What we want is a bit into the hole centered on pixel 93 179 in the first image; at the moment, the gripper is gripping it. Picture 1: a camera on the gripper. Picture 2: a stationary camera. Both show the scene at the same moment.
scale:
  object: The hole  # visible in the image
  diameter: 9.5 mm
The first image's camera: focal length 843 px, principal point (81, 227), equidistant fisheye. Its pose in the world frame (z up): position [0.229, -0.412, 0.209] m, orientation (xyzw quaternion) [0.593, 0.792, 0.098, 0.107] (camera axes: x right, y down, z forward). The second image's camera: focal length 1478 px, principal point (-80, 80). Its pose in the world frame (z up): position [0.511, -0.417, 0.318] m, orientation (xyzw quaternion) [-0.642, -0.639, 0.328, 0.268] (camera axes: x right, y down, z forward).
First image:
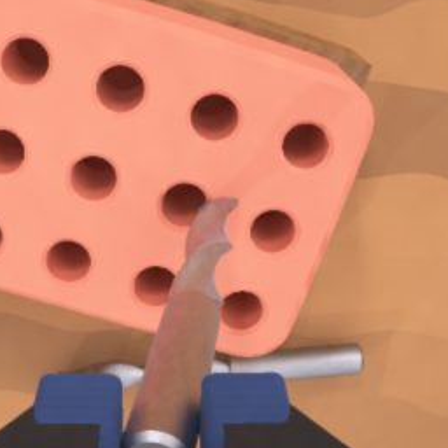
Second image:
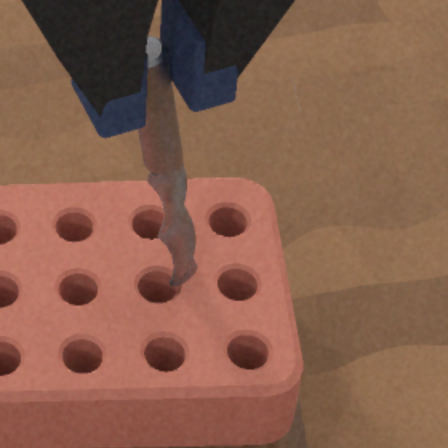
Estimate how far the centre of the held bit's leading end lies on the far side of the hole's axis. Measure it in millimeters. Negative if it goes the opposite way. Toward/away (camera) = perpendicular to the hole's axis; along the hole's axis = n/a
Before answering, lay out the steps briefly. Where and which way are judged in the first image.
The first image: leading end at (218, 207), hole at (93, 179)
The second image: leading end at (183, 274), hole at (78, 287)
Let g be the gap along the axis, d the offset away from the first image's camera, and s the offset to the right in the first image
s ≈ 25.0 mm
In the first image it looks 0.0 mm out along the axis: 0.33 g + 0.92 d - 0.21 s = 0.0
In the second image it looks 3.2 mm out along the axis: 0.58 g - 0.76 d + 0.28 s = 3.2
Solving: g = 0.6 mm, d = 5.5 mm
So: 5.5
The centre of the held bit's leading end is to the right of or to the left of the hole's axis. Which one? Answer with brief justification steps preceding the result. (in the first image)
Leading end at (218, 207), hole at (93, 179)
Gap along the axis ≈ 0.8 mm
Pushed straight in, it lands at (218, 205)
Its miss has a component of 125.4 px right
Scale that way ≈ 5.01 px/mm
Offset = 125.4 / 5.01 = 25.0 mm
So: Right
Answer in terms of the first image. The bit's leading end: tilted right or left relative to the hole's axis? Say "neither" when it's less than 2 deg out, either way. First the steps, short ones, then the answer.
Leading end at (218, 207)
50 mm back along its center line: (189, 327)
If it were straight, that would be at (240, 329)
The difference has a component of 51.6 px left
At about 6.82 px/mm, that's 51.6 / 6.82 = 7.6 mm
Its tail end leans asin(7.6 / 50) = 9° that way, so its leading end points right
So: Right
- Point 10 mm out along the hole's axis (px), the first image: (89, 197)
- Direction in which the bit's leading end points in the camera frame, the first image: [0.23, -0.37, 0.90]
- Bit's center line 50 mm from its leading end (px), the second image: (161, 148)
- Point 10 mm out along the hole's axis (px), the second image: (78, 262)
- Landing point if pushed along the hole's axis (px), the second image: (183, 276)
